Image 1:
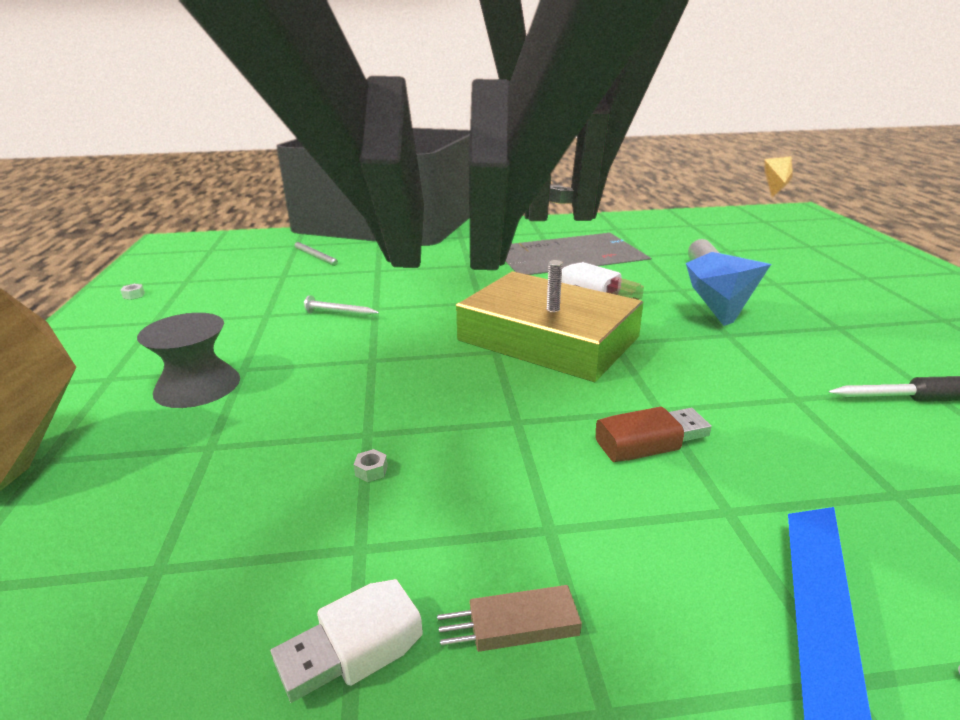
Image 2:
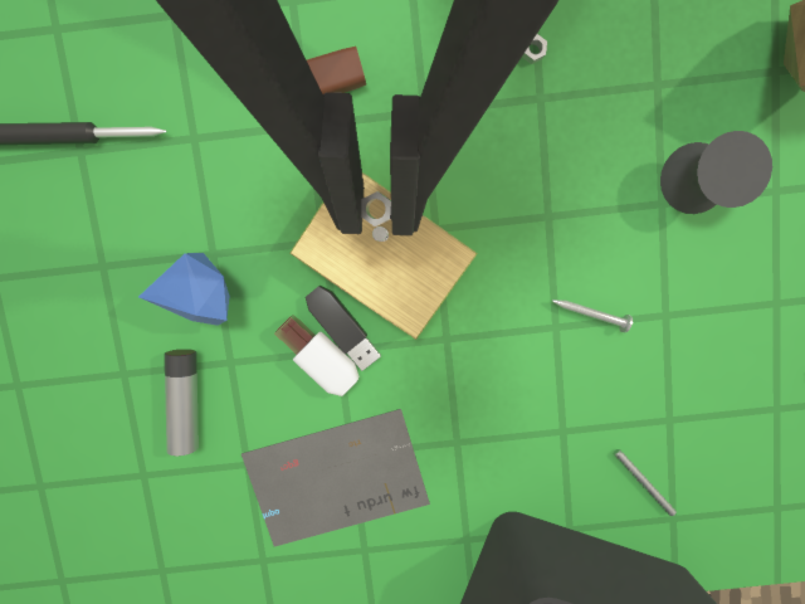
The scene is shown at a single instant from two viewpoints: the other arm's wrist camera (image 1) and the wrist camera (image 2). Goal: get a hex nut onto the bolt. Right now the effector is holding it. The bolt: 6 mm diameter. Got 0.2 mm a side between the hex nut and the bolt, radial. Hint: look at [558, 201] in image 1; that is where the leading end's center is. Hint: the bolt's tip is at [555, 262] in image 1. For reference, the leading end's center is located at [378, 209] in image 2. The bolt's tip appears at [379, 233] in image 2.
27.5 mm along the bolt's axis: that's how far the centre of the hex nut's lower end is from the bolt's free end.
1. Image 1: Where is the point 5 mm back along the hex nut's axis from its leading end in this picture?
[560, 188]

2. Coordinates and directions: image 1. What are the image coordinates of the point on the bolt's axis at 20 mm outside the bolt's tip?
[558, 215]

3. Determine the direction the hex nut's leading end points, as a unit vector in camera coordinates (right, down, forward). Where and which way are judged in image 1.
[-0.11, 0.90, 0.43]

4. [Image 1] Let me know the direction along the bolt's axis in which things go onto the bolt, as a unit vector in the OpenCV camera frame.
[0.01, 0.87, 0.49]

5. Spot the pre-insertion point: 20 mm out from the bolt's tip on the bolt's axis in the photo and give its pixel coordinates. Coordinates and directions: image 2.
[376, 232]

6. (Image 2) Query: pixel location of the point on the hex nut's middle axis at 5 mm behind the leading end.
[375, 209]

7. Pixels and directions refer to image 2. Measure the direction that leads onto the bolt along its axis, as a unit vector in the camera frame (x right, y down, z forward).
[0.00, -0.13, 0.99]

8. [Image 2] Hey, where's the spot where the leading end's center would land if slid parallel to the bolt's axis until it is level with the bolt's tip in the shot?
[382, 214]

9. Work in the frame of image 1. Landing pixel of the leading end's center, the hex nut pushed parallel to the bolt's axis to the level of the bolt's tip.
[555, 268]

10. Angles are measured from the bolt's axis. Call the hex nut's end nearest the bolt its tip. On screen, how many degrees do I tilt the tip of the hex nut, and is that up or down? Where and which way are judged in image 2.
4°, down

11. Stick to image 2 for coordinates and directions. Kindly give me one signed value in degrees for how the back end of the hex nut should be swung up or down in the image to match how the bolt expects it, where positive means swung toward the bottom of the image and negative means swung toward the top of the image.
-4°

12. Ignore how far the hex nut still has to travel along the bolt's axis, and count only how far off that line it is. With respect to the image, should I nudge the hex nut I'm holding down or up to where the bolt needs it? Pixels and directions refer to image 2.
down

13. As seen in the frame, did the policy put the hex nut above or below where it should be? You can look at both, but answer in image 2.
Above

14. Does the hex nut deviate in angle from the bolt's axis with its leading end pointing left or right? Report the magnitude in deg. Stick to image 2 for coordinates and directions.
right, 7°

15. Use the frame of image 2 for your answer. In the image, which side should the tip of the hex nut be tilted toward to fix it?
Left

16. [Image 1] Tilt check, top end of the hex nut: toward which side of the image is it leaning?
Right

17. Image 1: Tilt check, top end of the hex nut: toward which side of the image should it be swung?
Left
